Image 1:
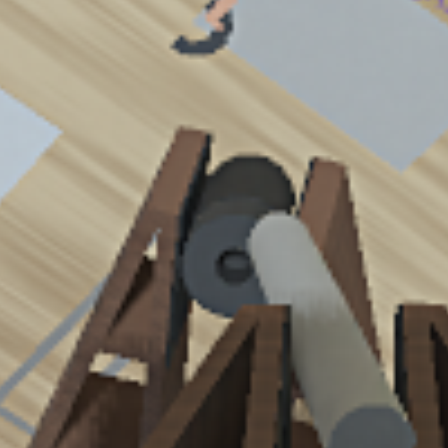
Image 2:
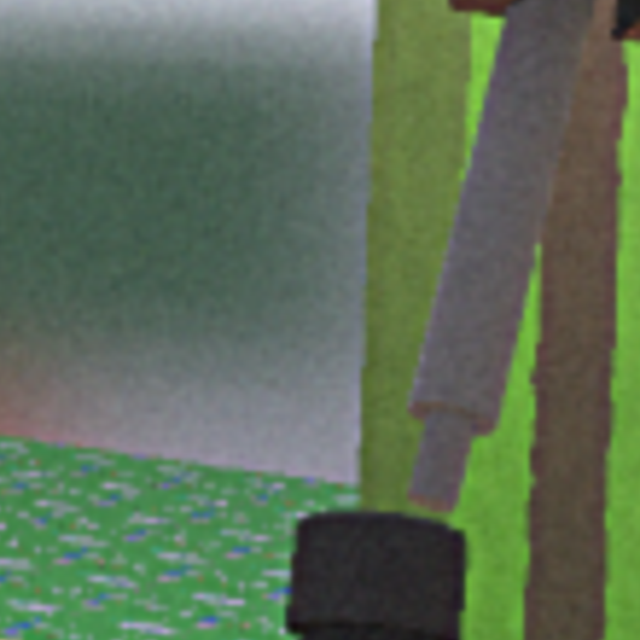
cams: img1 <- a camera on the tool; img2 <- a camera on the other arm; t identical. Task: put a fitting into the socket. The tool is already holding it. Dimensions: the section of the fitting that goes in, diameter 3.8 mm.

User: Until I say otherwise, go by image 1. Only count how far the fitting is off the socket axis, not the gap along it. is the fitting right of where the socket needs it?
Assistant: yes
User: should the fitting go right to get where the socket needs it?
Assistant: no
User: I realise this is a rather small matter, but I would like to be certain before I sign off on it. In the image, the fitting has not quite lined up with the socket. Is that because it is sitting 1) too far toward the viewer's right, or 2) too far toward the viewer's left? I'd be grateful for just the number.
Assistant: 1
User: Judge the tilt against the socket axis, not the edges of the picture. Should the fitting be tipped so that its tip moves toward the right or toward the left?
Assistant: Its tip should move toward the right.
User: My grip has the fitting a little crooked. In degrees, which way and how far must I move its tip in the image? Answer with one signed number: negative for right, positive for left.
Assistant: -8°
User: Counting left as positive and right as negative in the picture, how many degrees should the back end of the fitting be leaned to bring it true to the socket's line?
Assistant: 8°
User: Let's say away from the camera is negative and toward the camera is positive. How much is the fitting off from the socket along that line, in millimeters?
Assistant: +6 mm
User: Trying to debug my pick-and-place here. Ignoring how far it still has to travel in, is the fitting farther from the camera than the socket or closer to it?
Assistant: Closer
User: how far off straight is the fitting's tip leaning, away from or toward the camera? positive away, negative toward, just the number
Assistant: +3°
